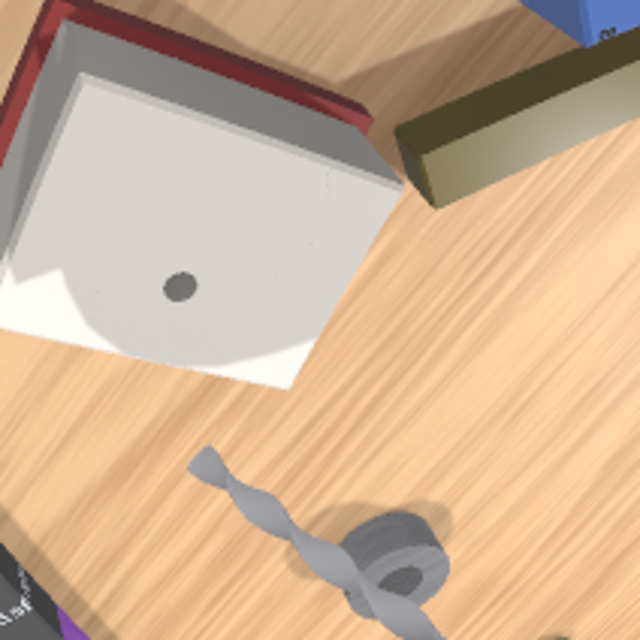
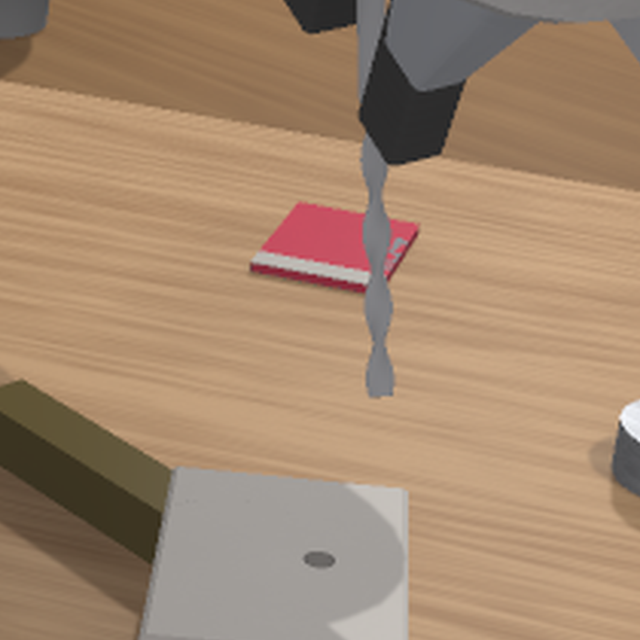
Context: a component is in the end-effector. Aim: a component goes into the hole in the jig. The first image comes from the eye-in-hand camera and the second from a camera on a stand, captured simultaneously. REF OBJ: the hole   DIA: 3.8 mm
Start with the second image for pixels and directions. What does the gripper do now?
Tilt the component's rear end 8° to the right and 28° toward the viewer, pivoting on its leading end. Move the component 5 mm to the left and 2 mm away from the viewer. Then guide it straight in.
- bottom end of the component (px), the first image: (198, 457)
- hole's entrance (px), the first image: (180, 287)
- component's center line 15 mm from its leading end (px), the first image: (317, 552)
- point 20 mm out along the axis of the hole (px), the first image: (227, 402)
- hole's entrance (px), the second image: (319, 559)
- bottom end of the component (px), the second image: (380, 396)
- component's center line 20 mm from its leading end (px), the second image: (376, 215)
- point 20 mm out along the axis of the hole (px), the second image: (336, 408)
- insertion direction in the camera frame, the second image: [-0.08, 0.86, 0.51]
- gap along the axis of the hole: 23 mm
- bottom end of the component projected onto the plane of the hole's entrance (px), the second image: (358, 572)
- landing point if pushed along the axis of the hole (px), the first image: (148, 318)
